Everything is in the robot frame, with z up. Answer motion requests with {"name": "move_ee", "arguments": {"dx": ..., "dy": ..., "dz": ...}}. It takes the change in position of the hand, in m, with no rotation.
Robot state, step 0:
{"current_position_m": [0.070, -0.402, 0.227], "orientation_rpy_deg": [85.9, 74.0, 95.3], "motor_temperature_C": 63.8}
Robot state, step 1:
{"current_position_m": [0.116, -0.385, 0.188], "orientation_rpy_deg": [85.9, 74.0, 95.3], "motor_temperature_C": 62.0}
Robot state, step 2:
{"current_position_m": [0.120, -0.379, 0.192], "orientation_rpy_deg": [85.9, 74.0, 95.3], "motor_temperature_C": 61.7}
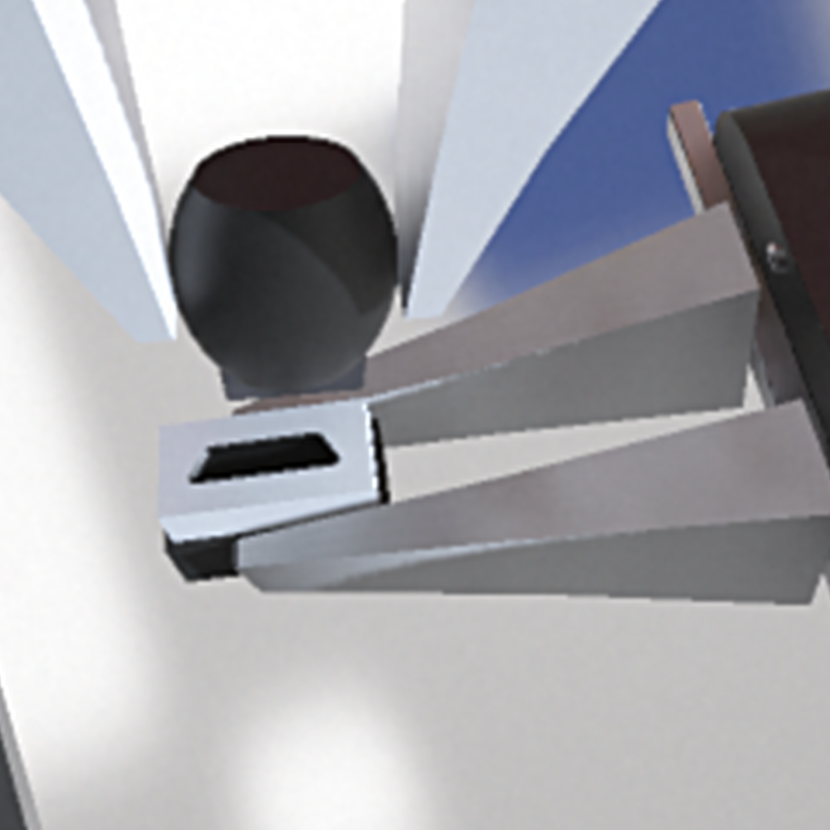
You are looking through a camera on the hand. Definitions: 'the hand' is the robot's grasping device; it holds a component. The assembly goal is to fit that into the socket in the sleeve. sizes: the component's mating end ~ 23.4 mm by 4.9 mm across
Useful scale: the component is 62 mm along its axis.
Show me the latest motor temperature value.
61.7 C
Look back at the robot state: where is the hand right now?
[0.120, -0.379, 0.192]
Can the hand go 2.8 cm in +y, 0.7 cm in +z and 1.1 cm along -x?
{"name": "move_ee", "arguments": {"dx": -0.011, "dy": 0.028, "dz": 0.007}}
